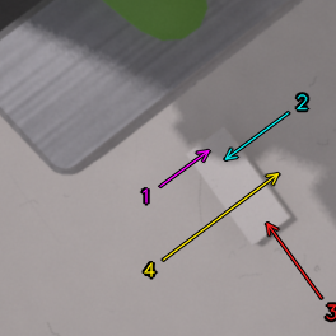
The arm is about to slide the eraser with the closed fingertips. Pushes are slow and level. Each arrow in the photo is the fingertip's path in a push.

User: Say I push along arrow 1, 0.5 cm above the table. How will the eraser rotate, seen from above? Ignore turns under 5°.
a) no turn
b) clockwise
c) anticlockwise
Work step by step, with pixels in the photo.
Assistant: The push goes from (160, 186) to (208, 150).
In the photo, it goes mostly right.
The center of mass is at (239, 186).
The push's line passes above the center of mass.
Pushing right, above the center of mass, turns it clockwise.
Answer: b
